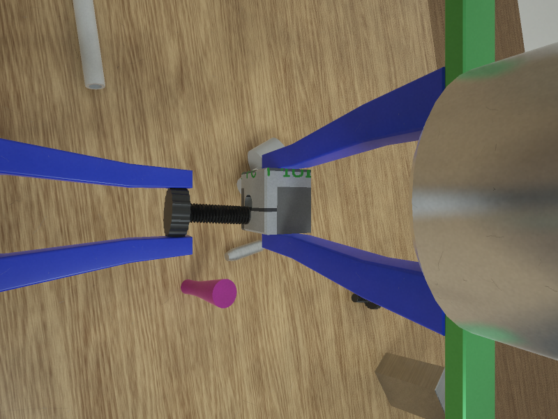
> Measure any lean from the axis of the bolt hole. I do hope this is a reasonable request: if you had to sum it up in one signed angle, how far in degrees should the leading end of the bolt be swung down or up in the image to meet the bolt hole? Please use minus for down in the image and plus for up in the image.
+3°

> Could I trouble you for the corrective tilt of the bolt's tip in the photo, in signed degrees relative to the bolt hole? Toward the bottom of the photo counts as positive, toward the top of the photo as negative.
-3°

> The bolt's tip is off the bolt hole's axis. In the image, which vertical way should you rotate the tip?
Up

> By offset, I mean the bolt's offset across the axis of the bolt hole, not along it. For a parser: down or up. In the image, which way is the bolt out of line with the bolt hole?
down
